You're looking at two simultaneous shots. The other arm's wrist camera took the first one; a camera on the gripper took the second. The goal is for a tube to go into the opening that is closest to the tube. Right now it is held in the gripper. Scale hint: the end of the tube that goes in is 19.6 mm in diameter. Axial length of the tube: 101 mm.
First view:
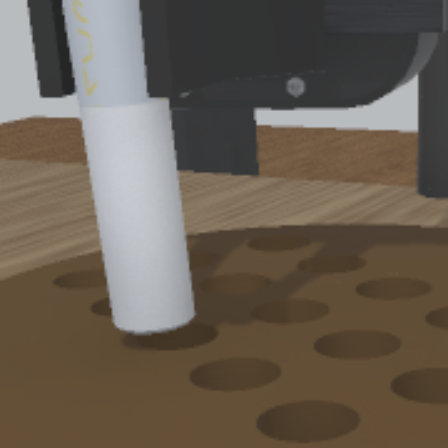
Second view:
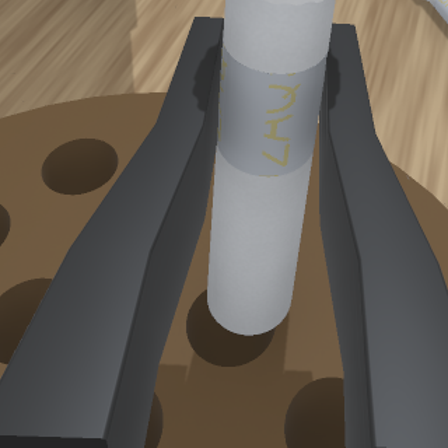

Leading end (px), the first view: (155, 322)
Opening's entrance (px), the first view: (176, 335)
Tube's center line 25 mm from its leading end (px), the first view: (140, 216)
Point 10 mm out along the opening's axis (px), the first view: (172, 295)
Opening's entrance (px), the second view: (231, 321)
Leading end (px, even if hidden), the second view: (249, 296)
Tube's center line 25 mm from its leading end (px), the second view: (257, 223)
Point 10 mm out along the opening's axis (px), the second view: (232, 294)
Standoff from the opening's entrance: 0.44 cm
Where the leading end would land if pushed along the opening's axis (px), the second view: (248, 308)
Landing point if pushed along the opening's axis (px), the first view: (157, 339)
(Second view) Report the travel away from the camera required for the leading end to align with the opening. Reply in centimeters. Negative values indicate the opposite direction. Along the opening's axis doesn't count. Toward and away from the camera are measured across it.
-0.32
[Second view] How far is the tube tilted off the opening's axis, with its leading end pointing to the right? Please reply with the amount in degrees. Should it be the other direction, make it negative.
-2
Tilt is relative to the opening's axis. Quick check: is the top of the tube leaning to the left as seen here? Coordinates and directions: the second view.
No.
